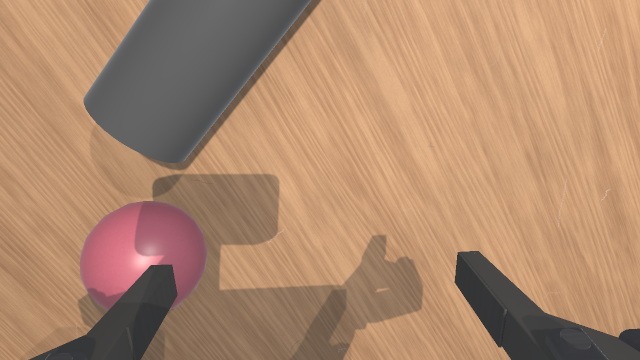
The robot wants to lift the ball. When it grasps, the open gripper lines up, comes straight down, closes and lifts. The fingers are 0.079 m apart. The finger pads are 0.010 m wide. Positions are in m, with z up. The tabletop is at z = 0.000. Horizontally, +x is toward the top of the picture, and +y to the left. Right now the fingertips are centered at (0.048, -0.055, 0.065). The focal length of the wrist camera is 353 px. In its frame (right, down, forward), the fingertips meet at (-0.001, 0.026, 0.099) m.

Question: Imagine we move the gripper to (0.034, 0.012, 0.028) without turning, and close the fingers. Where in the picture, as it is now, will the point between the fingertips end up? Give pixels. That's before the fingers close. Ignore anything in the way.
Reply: (142, 256)

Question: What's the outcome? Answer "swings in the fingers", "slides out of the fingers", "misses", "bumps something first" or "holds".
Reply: holds
